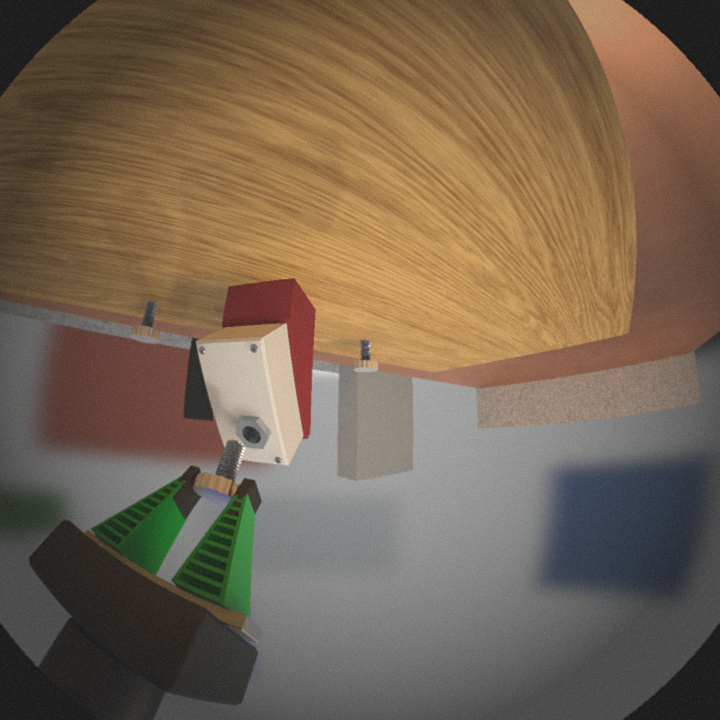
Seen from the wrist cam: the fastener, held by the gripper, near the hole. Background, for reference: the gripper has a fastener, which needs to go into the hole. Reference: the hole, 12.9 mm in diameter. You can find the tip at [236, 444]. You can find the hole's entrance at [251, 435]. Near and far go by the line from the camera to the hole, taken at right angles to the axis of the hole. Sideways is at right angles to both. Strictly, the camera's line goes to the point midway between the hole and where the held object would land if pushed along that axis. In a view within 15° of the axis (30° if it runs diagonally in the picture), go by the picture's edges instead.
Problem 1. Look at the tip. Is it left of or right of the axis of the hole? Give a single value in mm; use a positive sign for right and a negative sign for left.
-3.3
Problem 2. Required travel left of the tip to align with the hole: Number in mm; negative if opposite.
-3.3
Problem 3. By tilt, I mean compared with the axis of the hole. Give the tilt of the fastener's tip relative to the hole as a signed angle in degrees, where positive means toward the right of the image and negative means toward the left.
-15°
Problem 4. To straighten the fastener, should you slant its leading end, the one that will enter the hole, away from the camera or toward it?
away
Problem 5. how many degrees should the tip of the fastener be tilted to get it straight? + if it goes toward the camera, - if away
-15°
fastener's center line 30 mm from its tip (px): [220, 490]
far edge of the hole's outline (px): [246, 440]
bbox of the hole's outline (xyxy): [242, 426, 260, 443]
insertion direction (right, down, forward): [0.10, -0.33, 0.94]
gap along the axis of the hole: 12.1 mm
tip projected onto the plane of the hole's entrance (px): [245, 433]
